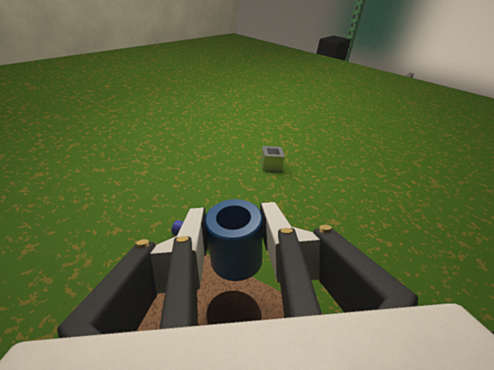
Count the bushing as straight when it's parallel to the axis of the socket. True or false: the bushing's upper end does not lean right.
true
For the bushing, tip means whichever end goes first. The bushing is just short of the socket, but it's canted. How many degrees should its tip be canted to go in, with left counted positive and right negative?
+7.7°
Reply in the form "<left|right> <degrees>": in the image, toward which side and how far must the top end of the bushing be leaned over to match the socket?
right 7.7
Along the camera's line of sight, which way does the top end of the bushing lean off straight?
Toward the camera
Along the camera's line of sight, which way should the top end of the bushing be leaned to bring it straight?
Away from the camera
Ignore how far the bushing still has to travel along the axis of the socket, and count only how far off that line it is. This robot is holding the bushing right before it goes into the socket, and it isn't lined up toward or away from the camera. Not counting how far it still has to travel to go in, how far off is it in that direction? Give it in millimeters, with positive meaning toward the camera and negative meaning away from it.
-16 mm
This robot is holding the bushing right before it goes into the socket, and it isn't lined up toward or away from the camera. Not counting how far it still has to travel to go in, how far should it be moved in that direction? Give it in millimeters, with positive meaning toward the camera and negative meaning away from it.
+16 mm
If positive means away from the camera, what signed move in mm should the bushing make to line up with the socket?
-16 mm
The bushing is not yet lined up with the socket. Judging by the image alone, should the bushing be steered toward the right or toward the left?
Toward the right
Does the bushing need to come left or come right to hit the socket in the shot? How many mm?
Right, 3 mm
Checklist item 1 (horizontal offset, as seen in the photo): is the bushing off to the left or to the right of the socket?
Left
